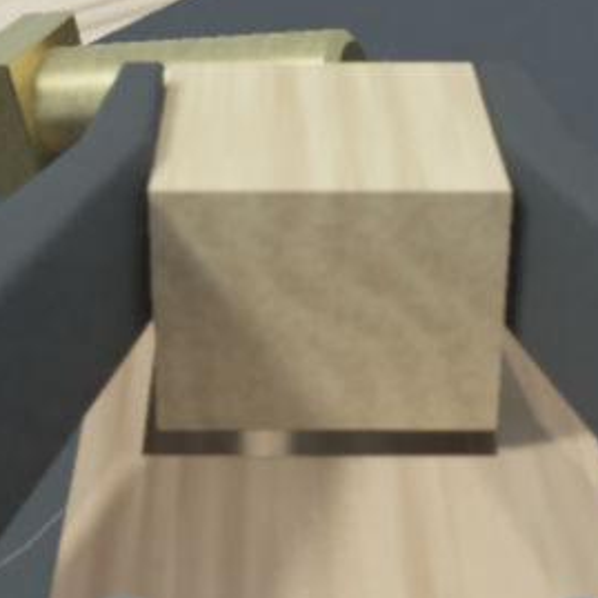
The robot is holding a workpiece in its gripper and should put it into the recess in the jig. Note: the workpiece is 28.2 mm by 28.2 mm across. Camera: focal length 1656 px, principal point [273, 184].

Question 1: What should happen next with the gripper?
It's lined up and straight, so guide it straight in.
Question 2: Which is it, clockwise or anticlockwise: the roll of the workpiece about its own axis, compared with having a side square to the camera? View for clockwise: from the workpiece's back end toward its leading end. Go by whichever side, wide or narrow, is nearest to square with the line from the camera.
Anticlockwise
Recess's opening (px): [315, 364]
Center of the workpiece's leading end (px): [322, 345]
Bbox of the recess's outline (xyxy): [140, 286, 499, 457]
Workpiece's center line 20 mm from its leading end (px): [324, 143]
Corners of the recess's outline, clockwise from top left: [162, 286], [461, 287], [499, 457], [140, 455]
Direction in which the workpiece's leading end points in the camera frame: [0.00, 0.91, 0.42]
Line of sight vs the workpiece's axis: 60°
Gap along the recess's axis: 2.2 mm
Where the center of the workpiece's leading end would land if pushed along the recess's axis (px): [321, 366]
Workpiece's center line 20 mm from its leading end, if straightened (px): [326, 143]
